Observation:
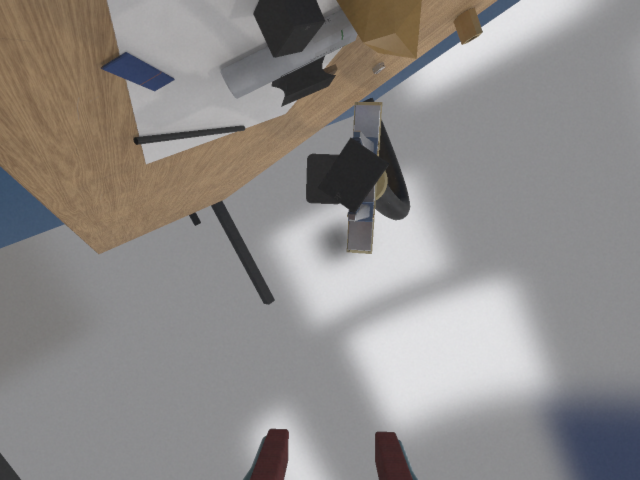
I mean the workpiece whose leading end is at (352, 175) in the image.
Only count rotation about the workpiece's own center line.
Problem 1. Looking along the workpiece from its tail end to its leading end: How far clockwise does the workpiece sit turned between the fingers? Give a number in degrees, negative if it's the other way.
-32
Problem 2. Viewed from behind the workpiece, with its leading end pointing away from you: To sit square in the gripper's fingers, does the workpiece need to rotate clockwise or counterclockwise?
Clockwise
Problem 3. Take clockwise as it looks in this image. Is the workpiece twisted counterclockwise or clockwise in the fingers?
Clockwise
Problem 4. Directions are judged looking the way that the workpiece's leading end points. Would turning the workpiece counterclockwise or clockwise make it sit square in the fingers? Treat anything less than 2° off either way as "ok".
Clockwise
